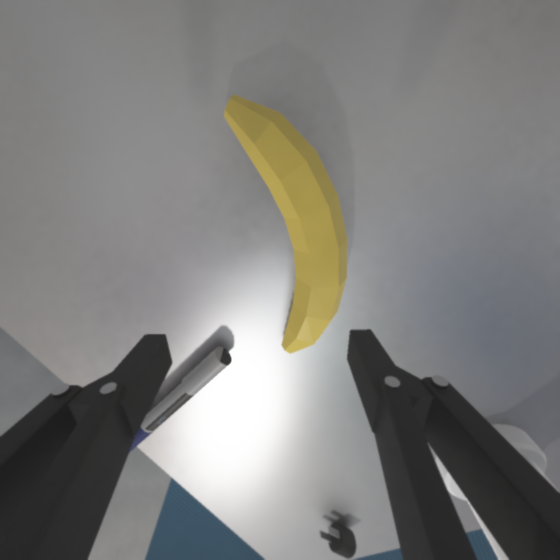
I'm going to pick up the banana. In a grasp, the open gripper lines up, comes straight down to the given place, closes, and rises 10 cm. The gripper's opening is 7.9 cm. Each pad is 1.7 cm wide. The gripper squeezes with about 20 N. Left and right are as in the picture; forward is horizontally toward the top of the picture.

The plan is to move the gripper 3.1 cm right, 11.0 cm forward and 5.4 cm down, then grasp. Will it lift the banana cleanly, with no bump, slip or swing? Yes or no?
No

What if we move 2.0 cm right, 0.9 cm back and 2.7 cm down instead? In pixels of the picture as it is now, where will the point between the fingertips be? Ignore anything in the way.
(298, 327)

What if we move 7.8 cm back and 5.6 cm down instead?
(266, 382)

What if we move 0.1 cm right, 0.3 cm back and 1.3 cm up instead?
(258, 373)

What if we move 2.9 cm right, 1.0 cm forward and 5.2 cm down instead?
(311, 277)
